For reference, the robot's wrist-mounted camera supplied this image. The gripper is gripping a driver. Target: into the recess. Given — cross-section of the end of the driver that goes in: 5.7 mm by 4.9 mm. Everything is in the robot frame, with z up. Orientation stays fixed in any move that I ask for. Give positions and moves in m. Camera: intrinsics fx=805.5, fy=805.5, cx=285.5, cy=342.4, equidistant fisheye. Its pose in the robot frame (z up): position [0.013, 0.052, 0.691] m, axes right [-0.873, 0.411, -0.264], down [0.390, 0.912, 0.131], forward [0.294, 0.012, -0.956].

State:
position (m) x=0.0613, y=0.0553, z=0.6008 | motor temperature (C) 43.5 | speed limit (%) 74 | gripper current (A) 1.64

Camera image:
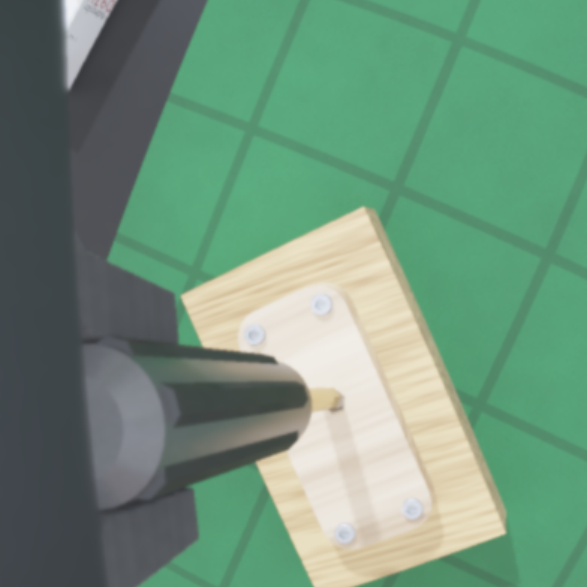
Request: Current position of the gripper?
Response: x=0.0613, y=0.0553, z=0.6008
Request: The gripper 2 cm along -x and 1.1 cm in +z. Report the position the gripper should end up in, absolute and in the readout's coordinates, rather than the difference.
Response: x=0.0413, y=0.0553, z=0.6118
